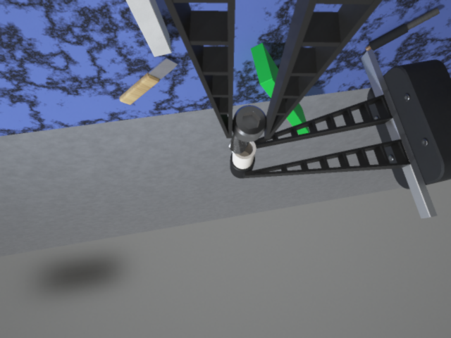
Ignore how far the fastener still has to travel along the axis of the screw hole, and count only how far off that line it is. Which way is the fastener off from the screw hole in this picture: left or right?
left
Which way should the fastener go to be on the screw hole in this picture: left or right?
right
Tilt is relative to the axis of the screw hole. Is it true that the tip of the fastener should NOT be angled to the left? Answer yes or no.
yes
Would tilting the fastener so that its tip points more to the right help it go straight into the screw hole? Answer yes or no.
yes
